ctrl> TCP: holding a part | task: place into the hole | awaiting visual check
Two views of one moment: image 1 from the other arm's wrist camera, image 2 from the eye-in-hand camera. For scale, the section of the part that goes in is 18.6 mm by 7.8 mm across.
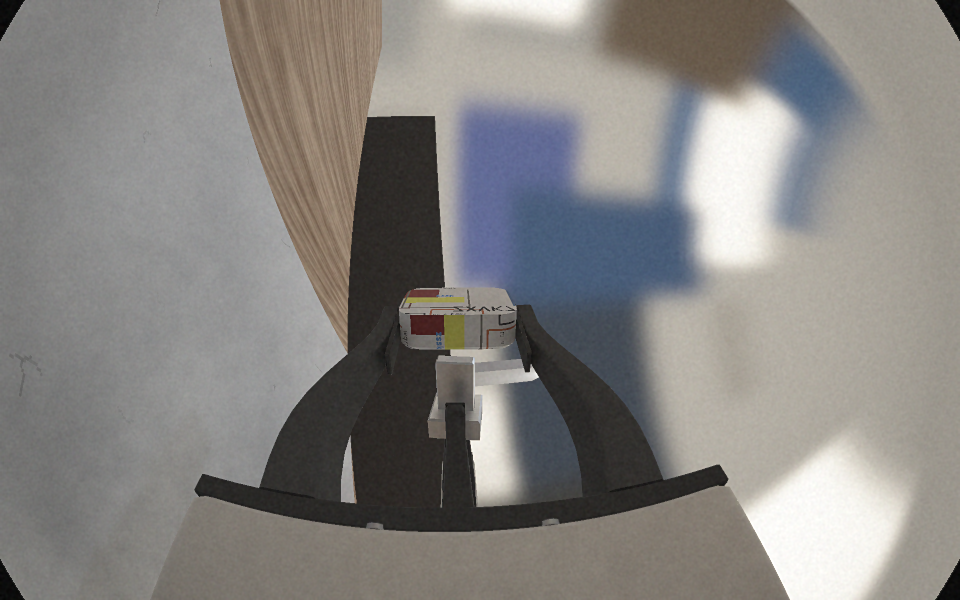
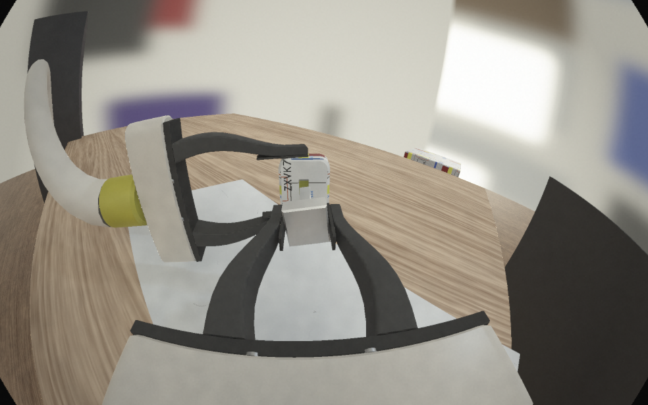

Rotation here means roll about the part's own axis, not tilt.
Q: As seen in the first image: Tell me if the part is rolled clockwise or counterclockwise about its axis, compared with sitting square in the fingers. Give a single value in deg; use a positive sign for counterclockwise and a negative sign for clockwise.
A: -7
